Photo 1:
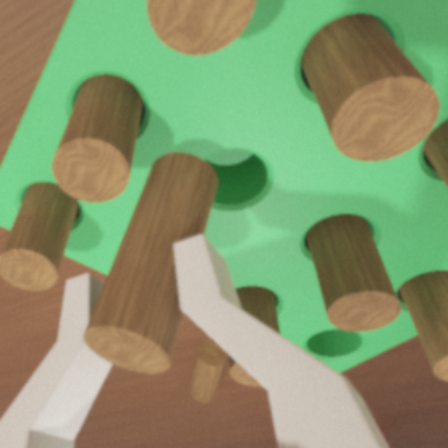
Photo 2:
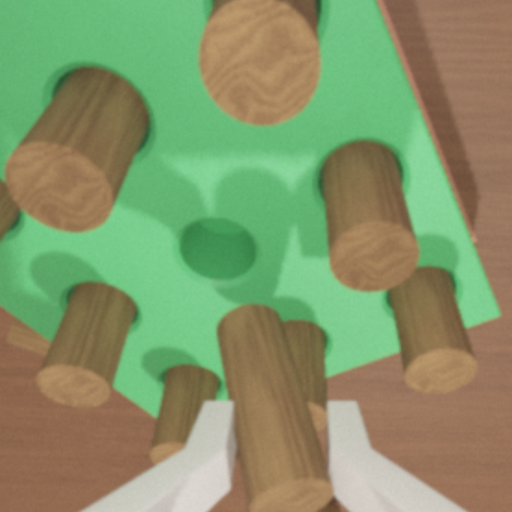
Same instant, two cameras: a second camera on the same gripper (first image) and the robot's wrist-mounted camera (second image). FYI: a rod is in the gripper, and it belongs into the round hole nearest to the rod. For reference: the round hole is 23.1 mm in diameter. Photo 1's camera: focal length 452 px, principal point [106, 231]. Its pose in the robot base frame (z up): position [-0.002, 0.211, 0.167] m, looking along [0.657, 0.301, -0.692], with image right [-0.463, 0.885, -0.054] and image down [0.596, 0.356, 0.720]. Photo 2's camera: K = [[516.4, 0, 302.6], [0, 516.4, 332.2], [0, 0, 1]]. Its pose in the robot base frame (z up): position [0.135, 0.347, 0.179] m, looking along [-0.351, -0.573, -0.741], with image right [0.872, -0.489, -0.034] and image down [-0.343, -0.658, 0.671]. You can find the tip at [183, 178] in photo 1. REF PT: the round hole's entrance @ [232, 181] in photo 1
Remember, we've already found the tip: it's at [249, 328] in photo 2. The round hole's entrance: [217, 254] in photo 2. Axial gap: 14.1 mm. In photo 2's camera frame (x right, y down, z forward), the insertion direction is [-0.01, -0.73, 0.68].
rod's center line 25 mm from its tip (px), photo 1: [162, 242]
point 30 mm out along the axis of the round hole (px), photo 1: [238, 245]
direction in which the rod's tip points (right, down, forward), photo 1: [0.32, -0.74, 0.59]
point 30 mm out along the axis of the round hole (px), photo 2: [205, 327]
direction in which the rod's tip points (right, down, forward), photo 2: [-0.24, -0.71, 0.67]
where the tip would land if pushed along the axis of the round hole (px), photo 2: [251, 296]
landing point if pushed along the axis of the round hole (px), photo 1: [183, 152]
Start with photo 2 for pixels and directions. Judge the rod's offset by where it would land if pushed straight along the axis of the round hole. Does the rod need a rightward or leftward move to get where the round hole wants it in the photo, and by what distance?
Leftward, 12 mm
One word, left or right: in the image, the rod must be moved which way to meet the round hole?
left
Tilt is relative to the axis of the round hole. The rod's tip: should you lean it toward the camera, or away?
toward
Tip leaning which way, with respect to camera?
Away from the camera.
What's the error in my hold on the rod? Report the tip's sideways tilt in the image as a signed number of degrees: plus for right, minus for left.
-13°
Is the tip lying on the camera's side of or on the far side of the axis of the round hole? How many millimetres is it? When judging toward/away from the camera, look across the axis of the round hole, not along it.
far side, 15 mm
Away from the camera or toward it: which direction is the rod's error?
Away from the camera.
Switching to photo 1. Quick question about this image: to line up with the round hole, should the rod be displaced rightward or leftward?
It should be displaced rightward.
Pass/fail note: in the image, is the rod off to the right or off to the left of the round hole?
Off to the left
